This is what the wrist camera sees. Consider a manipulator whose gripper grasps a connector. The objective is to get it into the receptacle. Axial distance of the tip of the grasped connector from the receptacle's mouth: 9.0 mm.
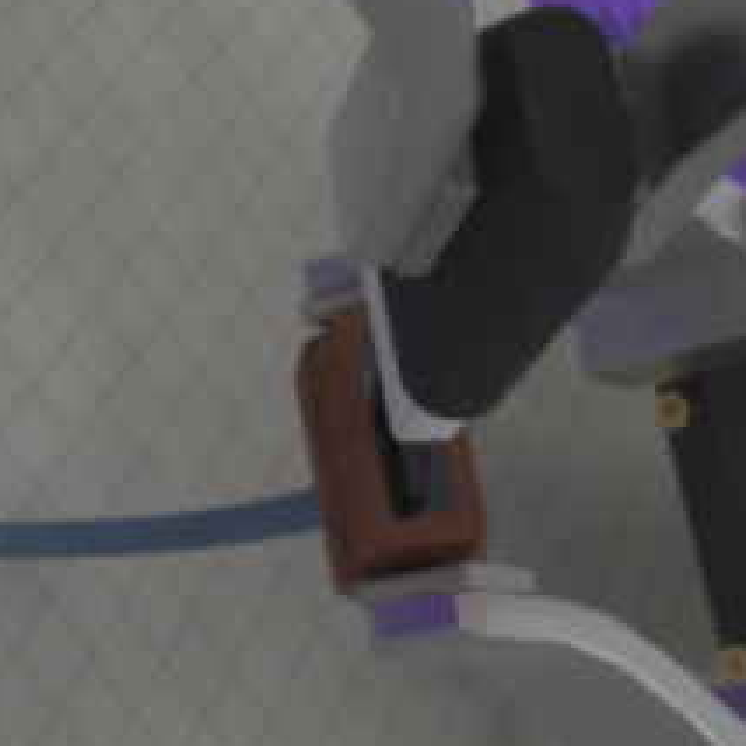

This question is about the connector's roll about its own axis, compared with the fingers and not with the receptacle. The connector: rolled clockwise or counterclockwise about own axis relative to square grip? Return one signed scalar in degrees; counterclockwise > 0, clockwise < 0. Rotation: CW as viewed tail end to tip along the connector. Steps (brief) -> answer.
Across its tip, its midline runs from (375, 352) to (437, 348)
Square in the fingers, that would run from (375, 350) to (437, 349)
So it's rolled about 3° counterclockwise
Answer: 3
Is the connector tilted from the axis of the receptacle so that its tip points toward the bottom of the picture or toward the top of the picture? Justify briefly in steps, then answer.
Tip at (406, 350)
30 mm back along its center line: (510, 197)
If it were straight, that would be at (454, 246)
The difference has a component of 48.9 px toward the top of the picture
At about 14.05 px/mm, that's 48.9 / 14.05 = 3.5 mm
Its tail end leans asin(3.5 / 30) = 7° that way, so its tip points toward the bottom of the picture
Answer: down
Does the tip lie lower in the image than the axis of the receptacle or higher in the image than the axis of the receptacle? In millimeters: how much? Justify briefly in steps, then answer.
Tip at (406, 350), receptacle at (406, 423)
Gap along the axis ≈ 9.0 mm
Pushed straight in, it lands at (395, 374)
Its miss has a component of 48.6 px toward the top of the picture
Scale that way ≈ 11.53 px/mm
Offset = 48.6 / 11.53 = 4.2 mm
Answer: 4.2 mm higher
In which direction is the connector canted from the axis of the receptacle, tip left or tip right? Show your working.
Tip at (406, 350)
30 mm back along its center line: (510, 197)
If it were straight, that would be at (454, 246)
The difference has a component of 61.2 px right
At about 14.97 px/mm, that's 61.2 / 14.97 = 4.1 mm
Its tail end leans asin(4.1 / 30) = 8° that way, so its tip points left
Answer: left
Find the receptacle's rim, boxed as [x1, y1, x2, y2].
[354, 327, 460, 522]
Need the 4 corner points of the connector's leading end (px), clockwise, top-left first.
(359, 264), (419, 260), (456, 439), (393, 443)
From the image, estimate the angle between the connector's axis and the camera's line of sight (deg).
25
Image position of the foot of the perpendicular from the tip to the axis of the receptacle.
(418, 400)
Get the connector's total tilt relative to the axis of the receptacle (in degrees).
10
